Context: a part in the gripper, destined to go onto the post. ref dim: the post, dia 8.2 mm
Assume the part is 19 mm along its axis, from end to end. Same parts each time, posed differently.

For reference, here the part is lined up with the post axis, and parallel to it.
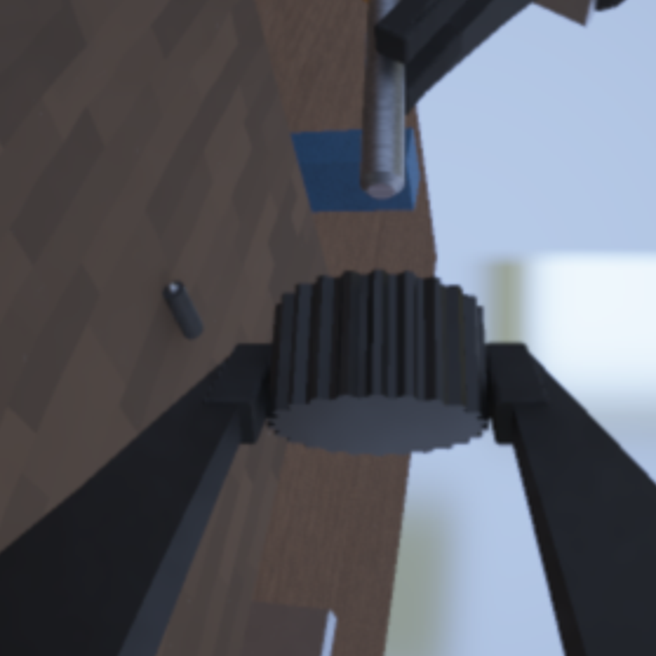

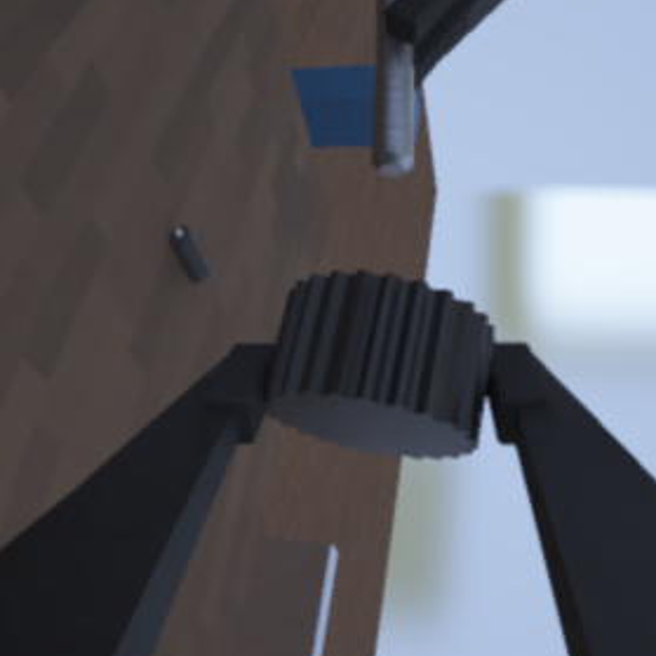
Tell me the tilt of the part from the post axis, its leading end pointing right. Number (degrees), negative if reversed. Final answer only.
10
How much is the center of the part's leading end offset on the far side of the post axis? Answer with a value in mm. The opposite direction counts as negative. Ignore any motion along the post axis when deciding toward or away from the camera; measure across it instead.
-7.9
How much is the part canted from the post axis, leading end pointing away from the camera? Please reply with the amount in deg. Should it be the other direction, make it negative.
3
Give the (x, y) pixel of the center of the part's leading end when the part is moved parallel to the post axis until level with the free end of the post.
(392, 148)

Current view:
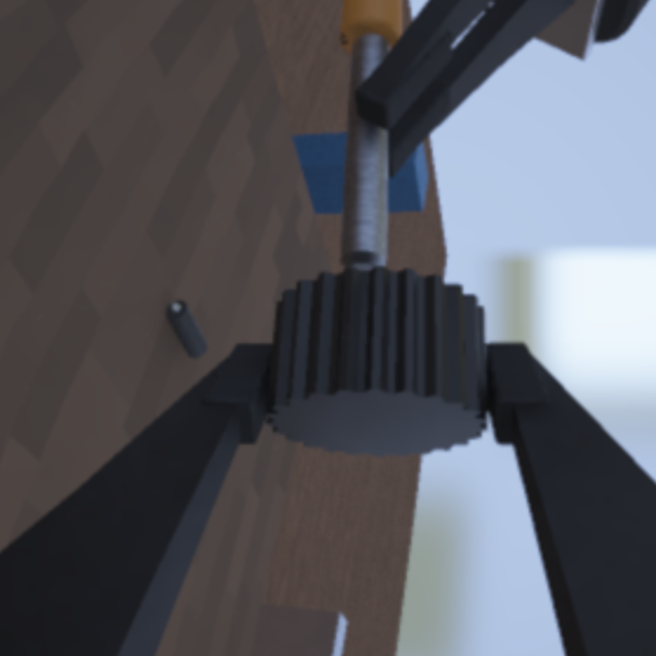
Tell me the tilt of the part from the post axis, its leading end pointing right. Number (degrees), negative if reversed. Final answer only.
1
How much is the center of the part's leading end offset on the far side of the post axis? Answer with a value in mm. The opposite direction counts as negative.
-3.2
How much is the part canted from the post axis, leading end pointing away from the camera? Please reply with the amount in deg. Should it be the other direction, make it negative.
2
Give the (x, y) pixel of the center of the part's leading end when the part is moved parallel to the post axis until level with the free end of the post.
(381, 261)

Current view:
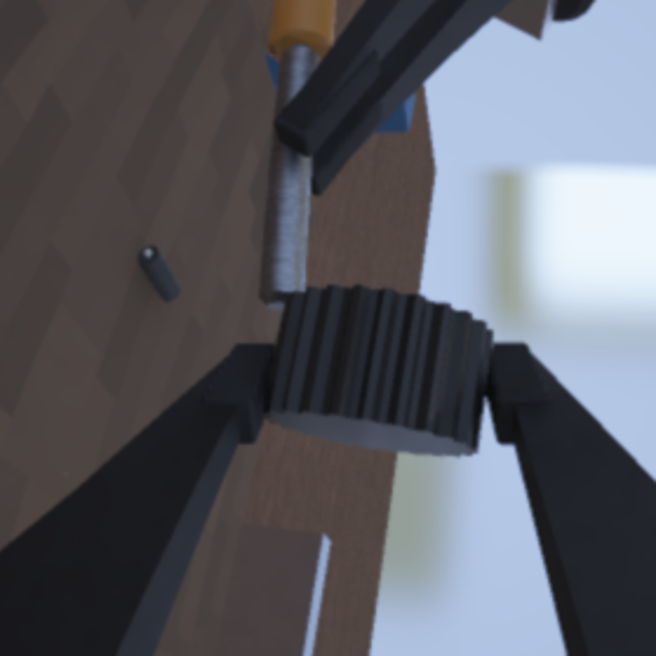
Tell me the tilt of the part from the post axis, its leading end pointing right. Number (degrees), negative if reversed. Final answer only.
9
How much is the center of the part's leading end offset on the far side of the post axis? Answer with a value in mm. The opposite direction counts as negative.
-8.9
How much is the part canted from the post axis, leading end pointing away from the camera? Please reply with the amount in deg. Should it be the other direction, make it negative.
-2
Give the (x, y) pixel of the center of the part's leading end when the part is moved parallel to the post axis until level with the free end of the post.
(389, 294)

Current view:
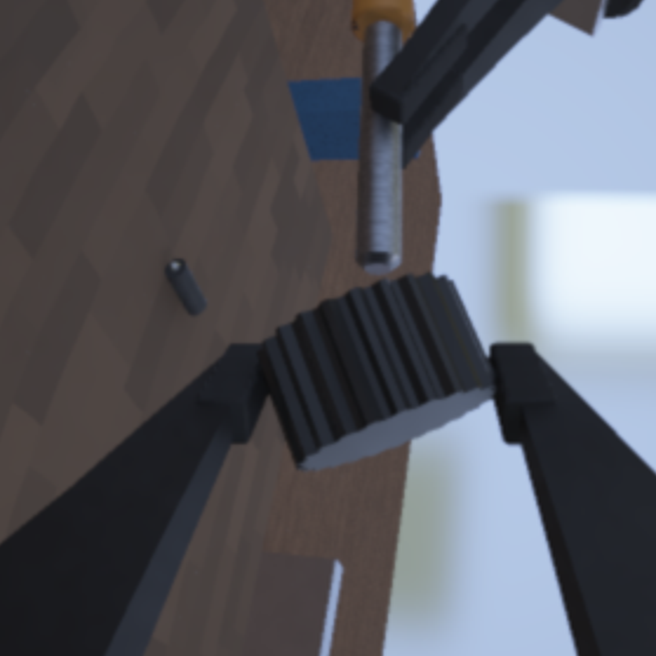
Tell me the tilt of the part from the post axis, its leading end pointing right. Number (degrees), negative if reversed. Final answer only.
-22
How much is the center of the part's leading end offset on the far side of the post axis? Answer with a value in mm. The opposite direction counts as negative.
-4.8
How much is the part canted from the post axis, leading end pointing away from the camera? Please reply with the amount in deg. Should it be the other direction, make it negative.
-2
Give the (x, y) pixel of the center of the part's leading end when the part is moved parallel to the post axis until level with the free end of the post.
(358, 257)

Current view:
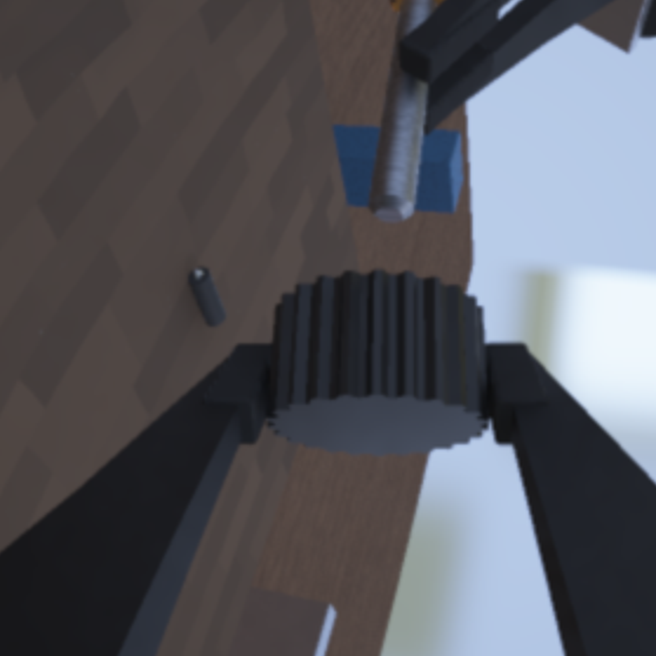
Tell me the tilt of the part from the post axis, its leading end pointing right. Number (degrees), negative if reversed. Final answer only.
-6
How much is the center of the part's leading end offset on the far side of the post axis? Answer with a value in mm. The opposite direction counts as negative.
1.6
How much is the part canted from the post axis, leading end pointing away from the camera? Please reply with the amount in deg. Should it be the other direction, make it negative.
1
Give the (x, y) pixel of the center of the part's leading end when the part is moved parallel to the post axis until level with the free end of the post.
(392, 220)

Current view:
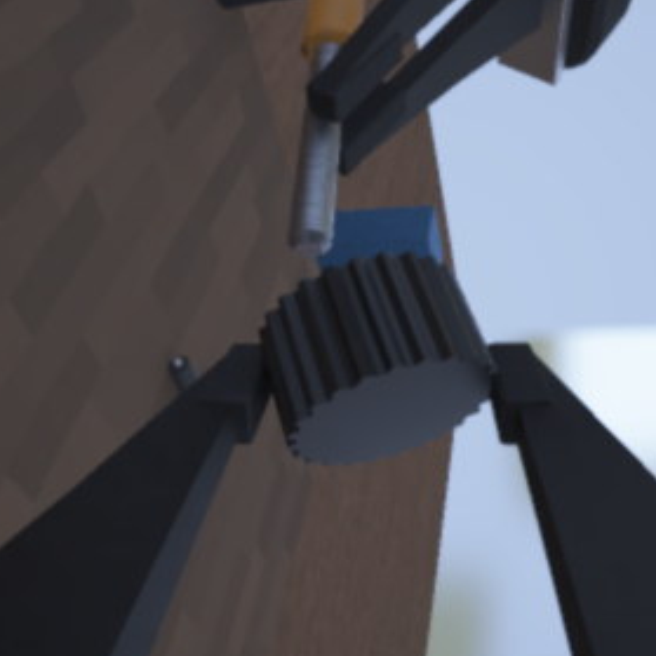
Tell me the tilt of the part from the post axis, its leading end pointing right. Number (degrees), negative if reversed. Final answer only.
-19
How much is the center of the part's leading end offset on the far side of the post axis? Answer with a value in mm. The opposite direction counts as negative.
-3.4
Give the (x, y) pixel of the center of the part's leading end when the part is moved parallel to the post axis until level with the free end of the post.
(362, 242)

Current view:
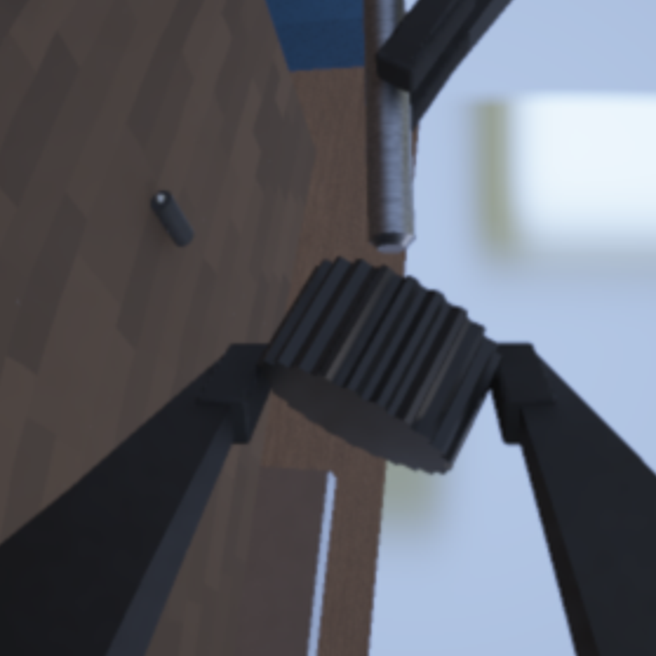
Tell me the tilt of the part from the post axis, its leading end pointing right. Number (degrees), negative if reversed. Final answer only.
29
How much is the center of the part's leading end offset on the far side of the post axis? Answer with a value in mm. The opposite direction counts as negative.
-0.2
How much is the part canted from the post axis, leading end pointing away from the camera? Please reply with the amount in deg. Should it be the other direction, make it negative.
12
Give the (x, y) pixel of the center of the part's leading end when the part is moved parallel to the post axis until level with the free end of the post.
(402, 248)
